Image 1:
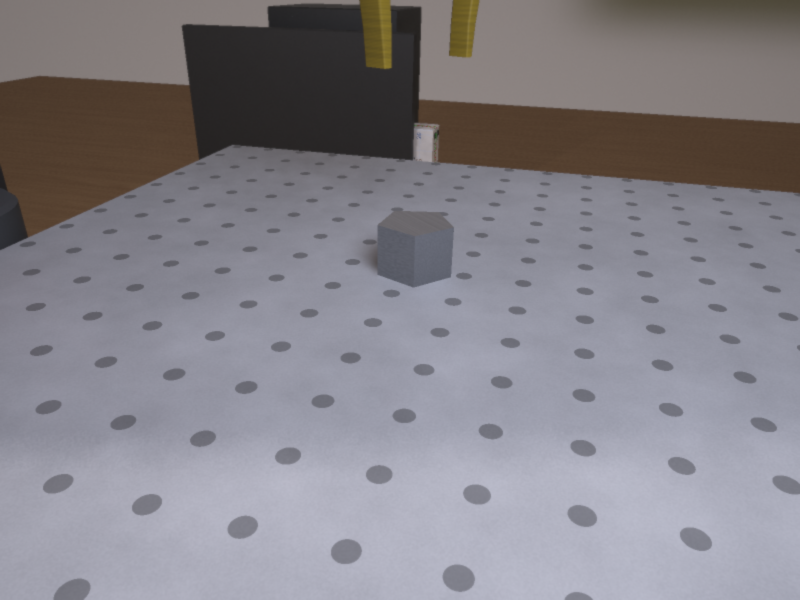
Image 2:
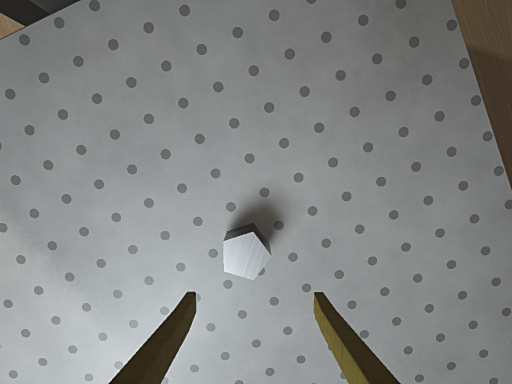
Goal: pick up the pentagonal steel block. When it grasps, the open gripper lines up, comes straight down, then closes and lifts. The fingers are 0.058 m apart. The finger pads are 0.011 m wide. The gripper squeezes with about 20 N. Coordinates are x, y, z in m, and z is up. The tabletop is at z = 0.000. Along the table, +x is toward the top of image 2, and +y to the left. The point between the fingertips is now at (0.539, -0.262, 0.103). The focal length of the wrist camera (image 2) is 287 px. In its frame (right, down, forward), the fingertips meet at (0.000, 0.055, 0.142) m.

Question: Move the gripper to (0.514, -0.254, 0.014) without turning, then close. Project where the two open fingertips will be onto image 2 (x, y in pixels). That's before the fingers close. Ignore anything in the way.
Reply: (209, 274) and (281, 274)

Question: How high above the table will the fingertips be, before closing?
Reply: 0.014 m

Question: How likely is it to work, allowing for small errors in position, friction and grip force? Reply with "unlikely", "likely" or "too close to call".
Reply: unlikely
